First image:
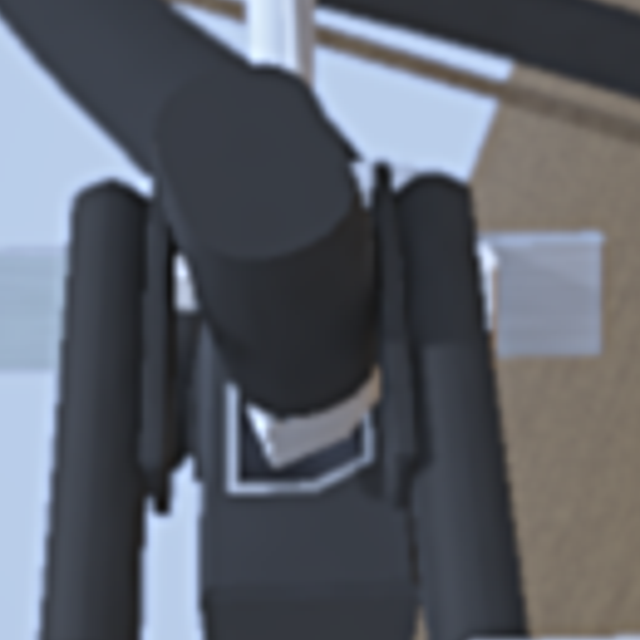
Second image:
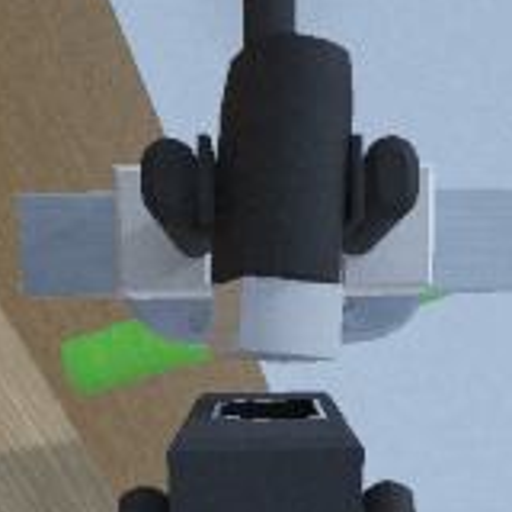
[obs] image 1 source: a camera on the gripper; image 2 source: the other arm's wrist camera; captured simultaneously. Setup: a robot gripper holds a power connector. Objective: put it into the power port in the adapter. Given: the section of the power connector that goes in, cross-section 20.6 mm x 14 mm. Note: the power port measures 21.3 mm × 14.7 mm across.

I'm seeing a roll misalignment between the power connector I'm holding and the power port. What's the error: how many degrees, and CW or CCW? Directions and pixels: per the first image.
20° CCW
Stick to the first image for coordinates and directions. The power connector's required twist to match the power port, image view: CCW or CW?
CW
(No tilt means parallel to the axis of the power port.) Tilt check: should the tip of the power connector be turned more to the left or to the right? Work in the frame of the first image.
left
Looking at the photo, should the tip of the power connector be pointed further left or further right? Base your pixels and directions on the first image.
It should be pointed further left.
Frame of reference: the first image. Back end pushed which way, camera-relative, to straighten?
Away from the camera.
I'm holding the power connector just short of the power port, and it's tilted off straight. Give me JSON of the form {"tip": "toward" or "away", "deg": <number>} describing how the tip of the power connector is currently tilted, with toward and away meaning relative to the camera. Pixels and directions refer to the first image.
{"tip": "away", "deg": 8}
